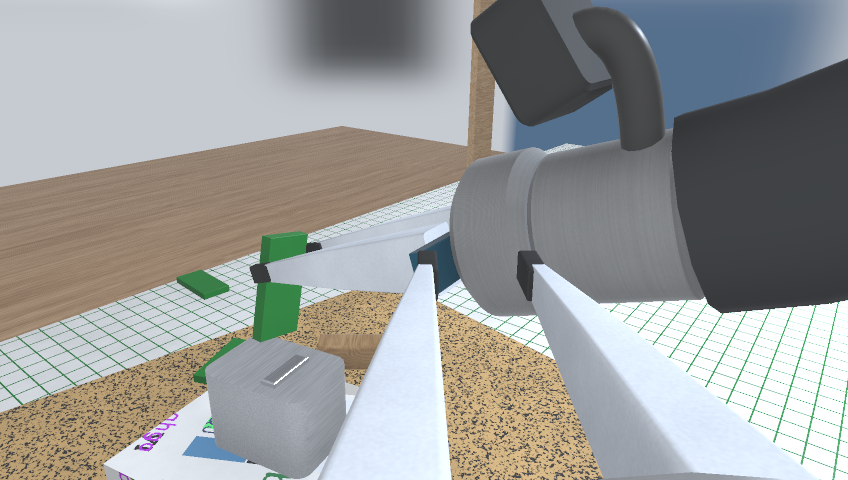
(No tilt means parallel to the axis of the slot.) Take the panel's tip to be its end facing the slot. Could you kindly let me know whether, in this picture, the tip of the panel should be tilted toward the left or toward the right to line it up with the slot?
The tip should be tilted toward the right.

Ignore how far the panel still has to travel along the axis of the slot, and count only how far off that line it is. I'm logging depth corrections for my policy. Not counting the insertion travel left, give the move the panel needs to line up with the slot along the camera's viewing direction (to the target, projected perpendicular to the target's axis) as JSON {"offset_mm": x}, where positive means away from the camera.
{"offset_mm": -6}

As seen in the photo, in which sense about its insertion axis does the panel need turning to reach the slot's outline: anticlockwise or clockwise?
anticlockwise

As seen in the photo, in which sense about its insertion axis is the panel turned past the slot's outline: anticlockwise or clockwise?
clockwise

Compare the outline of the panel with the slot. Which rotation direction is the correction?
Counterclockwise

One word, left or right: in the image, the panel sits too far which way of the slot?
left

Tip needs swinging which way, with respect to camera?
Away from the camera.

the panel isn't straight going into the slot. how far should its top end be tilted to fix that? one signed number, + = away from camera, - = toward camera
-6°
